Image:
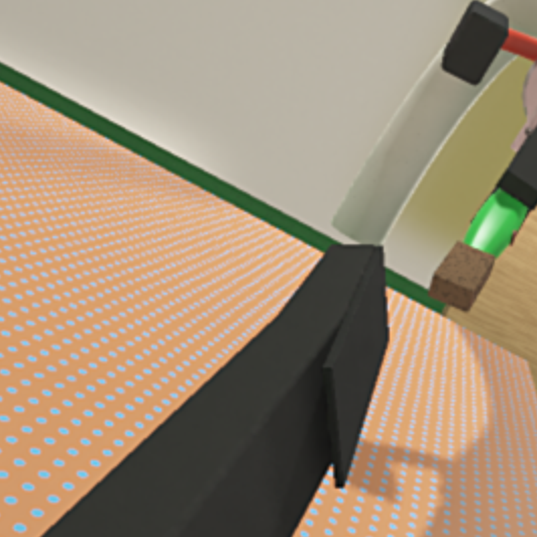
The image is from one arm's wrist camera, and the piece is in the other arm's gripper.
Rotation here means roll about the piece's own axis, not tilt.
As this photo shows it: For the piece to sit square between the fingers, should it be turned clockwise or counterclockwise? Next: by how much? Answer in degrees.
14 degrees clockwise
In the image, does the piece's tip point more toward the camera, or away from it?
Toward
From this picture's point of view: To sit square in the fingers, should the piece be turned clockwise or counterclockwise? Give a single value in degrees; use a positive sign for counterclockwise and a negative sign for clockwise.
-14
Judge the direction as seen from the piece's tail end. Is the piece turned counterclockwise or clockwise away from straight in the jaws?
Clockwise
